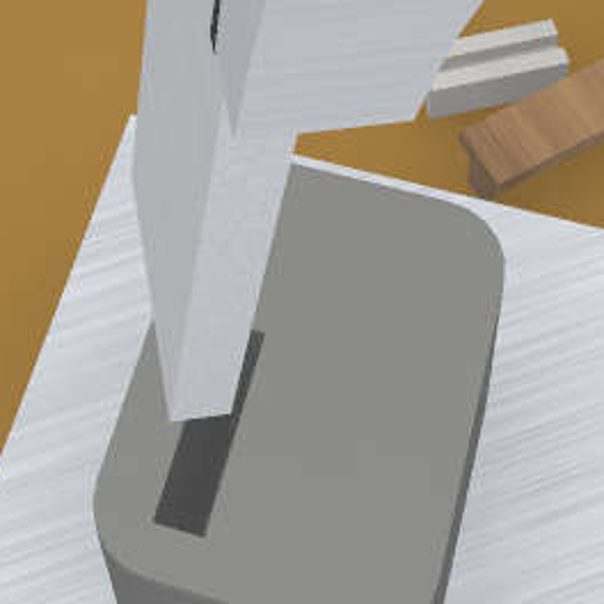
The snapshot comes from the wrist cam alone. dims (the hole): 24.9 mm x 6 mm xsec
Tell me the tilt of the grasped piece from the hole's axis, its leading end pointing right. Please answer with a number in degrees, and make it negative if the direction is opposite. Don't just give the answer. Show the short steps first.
Leading end at (178,290)
30 mm back along its center line: (202,139)
If it were straight, that would be at (154,124)
The difference has a component of 44.9 px right
At about 12.25 px/mm, that's 44.9 / 12.25 = 3.7 mm
Its top leans asin(3.7 / 30) = 7° that way, so its leading end points left
Answer: -7
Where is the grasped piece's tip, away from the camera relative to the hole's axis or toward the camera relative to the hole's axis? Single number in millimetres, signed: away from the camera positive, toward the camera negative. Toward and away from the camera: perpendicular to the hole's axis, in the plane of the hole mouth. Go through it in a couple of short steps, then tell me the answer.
Leading end at (178,290), hole at (210,424)
Gap along the axis ≈ 46.2 mm
Pushed straight in, it lands at (206,476)
Its miss has a component of 50.3 px toward the camera
Scale that way ≈ 8.63 px/mm
Offset = 50.3 / 8.63 = 5.8 mm
Answer: -5.8
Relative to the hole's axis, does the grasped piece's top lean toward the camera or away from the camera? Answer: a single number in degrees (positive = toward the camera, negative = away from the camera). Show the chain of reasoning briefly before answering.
Leading end at (178,290)
30 mm back along its center line: (202,139)
If it were straight, that would be at (154,124)
The difference has a component of 20.5 px toward the camera
At about 10.67 px/mm, that's 20.5 / 10.67 = 1.9 mm
Its top leans asin(1.9 / 30) = 4° that way, so its leading end points away from the camera
Answer: +4
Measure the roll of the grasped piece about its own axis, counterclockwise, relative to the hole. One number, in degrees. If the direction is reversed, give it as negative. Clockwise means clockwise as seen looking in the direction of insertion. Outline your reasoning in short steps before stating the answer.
Across its leading end, its midline runs from (149,294) to (208,286)
Matched to the hole, that would run from (150,281) to (207,299)
So it's rolled about 27° counterclockwise
Answer: +27
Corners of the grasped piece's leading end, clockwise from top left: (131,176), (187,169), (230,414), (169,422)
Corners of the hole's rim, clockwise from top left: (217,319), (265,332), (204,537), (152,522)
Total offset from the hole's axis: 6.0 mm
